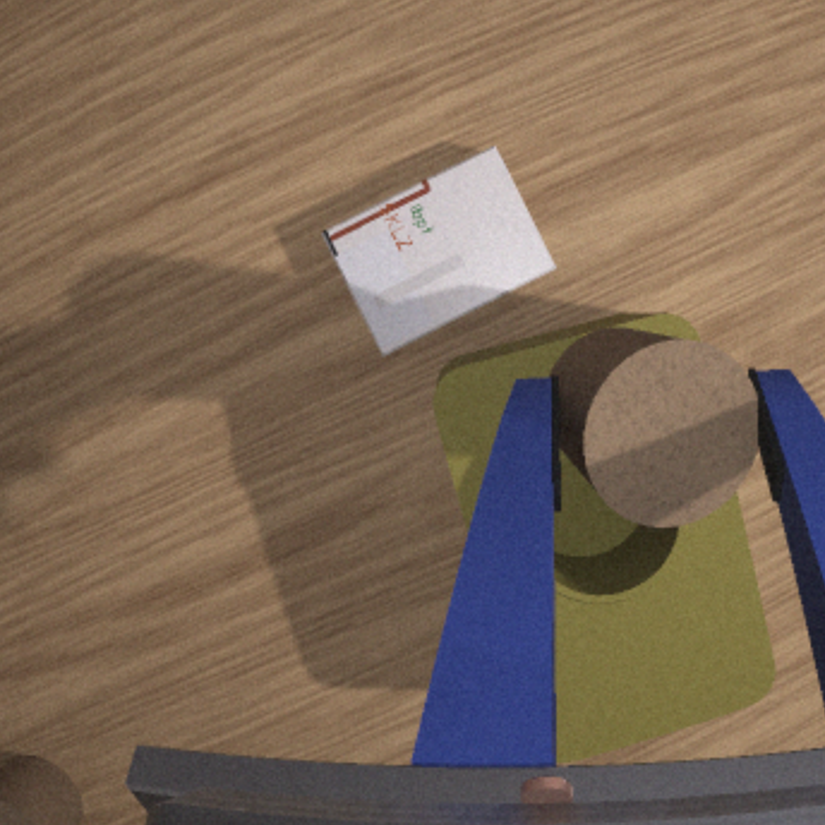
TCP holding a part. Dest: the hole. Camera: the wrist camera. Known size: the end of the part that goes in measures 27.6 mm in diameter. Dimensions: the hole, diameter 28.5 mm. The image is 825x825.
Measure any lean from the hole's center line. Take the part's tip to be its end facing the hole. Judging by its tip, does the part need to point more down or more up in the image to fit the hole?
down
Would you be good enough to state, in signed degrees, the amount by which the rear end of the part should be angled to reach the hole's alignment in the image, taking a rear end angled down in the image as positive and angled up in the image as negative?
-6°
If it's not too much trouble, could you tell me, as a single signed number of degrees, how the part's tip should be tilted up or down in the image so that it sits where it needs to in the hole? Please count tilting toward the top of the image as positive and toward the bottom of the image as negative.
-6°
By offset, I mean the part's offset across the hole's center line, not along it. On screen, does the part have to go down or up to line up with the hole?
Down
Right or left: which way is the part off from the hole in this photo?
It's off to the right.
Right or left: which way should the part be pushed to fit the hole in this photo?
It should be pushed to the left.
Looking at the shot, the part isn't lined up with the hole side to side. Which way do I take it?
Left
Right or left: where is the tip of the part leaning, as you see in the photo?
left
